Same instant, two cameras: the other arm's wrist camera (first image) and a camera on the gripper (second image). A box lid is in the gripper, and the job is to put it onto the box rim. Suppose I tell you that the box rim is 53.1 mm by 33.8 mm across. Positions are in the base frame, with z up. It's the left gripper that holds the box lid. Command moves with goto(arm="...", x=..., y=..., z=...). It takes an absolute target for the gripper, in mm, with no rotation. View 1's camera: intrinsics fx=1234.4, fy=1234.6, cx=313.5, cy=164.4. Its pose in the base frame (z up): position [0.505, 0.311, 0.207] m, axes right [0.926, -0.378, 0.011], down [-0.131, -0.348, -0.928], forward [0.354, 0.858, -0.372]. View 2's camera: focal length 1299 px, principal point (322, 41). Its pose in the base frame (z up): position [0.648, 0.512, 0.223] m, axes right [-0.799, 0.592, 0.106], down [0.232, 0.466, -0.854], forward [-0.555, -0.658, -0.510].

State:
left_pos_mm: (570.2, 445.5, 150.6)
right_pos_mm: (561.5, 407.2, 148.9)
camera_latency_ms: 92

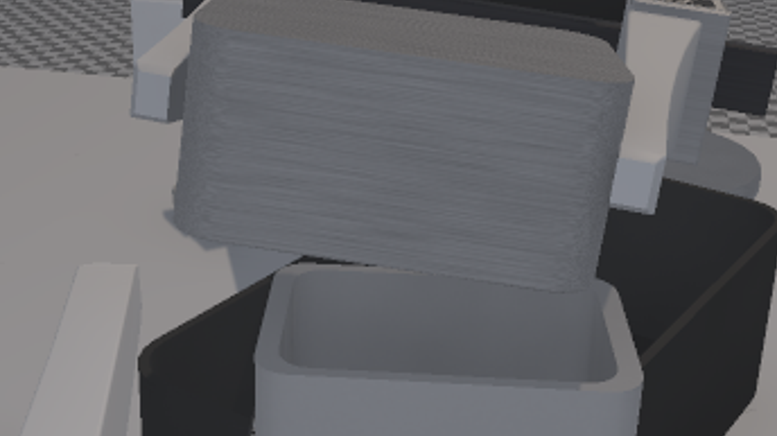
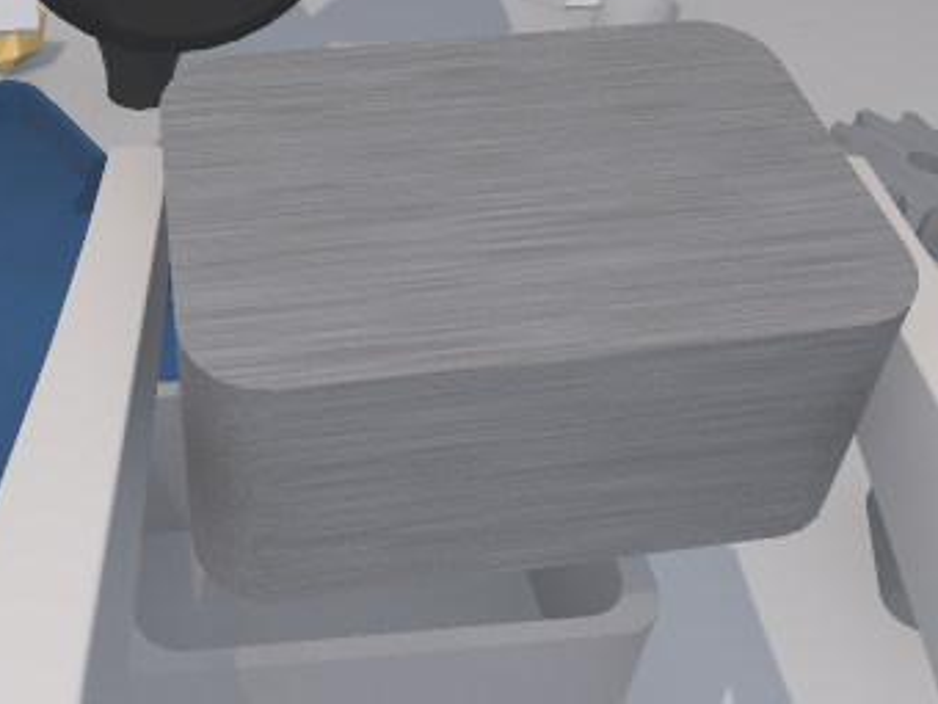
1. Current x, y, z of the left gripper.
(570.2, 445.5, 150.6)

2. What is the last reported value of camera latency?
92 ms
